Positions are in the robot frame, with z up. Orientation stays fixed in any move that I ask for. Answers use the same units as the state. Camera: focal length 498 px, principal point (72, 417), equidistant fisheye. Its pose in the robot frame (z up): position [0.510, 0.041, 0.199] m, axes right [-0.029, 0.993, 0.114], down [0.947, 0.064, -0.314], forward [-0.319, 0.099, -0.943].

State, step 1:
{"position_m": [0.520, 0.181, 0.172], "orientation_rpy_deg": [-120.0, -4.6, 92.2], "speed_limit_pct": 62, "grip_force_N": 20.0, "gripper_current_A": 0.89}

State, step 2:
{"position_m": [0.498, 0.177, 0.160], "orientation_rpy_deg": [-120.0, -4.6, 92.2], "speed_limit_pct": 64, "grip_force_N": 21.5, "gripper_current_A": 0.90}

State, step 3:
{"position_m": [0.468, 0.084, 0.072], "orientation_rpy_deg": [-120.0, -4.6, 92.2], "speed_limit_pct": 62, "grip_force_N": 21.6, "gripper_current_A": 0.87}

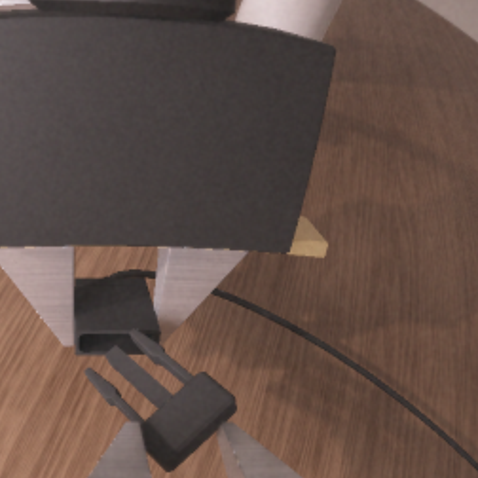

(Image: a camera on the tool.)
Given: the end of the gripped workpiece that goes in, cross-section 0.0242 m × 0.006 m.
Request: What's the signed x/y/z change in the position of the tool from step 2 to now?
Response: [-0.030, -0.093, -0.088]

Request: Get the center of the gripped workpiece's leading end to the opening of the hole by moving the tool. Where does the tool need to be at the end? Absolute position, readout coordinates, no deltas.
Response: [0.462, 0.087, 0.069]
